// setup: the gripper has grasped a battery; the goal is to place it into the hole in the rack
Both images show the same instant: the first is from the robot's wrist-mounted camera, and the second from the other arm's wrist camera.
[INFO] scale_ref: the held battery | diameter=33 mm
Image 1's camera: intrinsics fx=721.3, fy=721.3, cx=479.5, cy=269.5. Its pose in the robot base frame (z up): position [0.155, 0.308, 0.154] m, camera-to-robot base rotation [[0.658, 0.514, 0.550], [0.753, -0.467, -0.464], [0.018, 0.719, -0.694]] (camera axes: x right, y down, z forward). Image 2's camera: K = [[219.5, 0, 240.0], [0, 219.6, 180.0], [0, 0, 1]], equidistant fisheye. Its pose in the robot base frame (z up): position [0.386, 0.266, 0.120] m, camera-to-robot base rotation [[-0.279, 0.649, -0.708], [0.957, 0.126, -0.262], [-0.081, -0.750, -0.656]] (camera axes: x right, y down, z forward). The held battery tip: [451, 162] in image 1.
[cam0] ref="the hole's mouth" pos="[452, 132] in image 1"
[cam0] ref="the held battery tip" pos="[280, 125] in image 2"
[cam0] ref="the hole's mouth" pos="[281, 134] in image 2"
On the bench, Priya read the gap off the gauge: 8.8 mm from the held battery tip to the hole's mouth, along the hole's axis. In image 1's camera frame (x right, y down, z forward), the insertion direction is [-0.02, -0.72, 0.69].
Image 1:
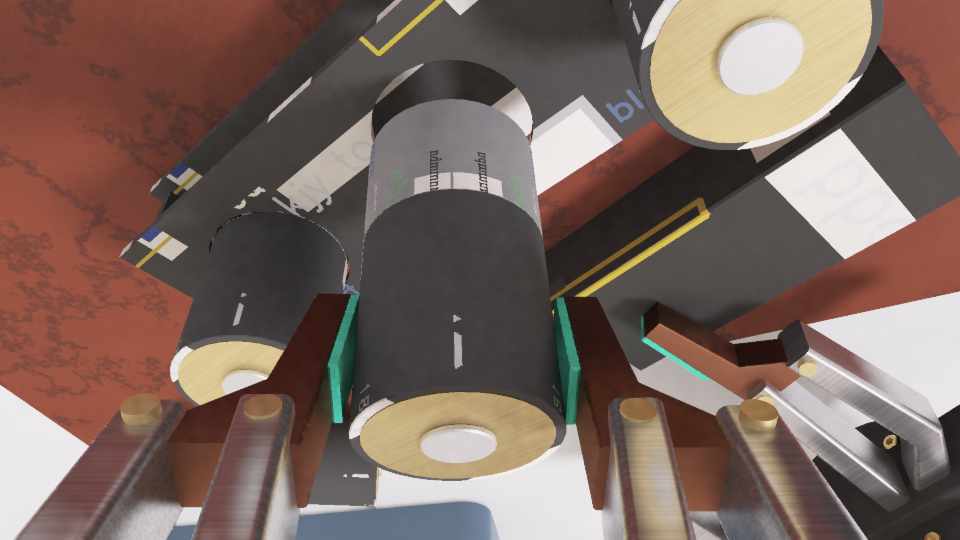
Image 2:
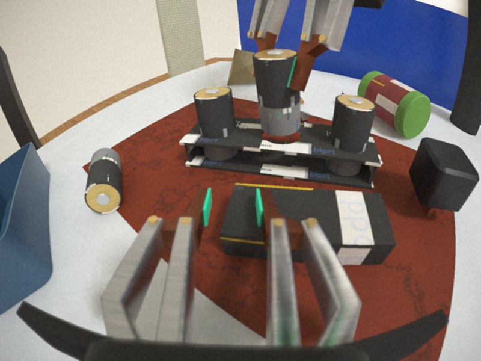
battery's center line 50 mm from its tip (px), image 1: [456, 376]
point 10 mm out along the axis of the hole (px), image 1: [451, 162]
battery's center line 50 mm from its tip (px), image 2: [276, 67]
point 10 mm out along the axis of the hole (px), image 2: [281, 123]
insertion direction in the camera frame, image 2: [0.08, 0.75, 0.66]
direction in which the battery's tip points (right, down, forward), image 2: [0.15, 0.70, 0.70]
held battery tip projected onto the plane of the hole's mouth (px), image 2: [280, 134]
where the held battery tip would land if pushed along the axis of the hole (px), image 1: [452, 137]

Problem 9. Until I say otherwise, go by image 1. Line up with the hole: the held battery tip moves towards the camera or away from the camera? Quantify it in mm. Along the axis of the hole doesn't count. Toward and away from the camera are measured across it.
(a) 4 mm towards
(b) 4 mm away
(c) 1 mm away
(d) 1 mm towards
d

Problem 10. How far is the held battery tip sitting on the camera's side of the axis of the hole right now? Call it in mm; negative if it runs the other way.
-1

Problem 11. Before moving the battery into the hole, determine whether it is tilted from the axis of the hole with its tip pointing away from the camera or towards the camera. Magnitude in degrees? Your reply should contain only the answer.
towards, 5°

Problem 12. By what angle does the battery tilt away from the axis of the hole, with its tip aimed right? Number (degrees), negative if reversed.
-2

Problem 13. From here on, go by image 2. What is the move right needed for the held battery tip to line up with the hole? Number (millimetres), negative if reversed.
1

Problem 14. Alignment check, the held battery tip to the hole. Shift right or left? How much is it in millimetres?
right, 1 mm
